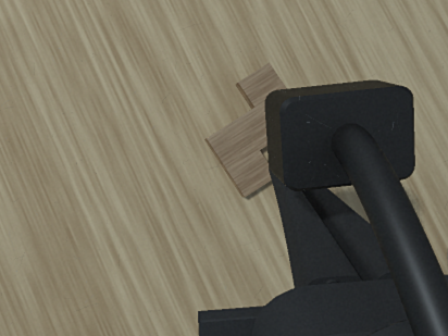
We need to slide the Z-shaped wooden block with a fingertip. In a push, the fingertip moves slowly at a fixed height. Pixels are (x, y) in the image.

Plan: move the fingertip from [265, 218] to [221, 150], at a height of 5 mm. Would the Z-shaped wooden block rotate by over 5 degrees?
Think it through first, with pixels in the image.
In the image, it goes mostly up.
The center of mass is at [255, 129].
The push's line passes left of the center of mass.
Pushing up, left of the center of mass, turns it clockwise.
Answer: Yes.
